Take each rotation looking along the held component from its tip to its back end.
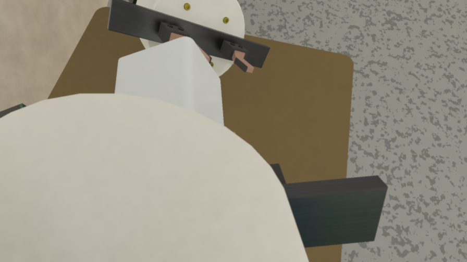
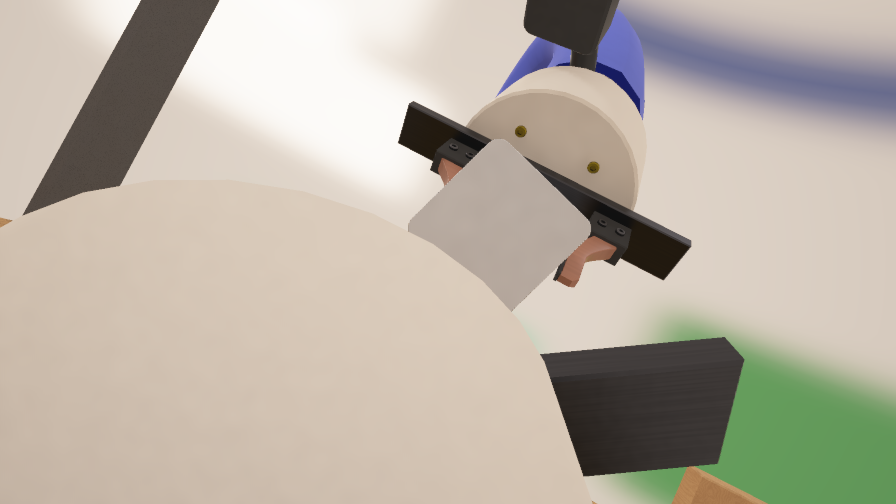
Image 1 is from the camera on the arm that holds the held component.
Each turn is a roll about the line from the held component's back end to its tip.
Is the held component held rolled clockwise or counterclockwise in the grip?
Clockwise
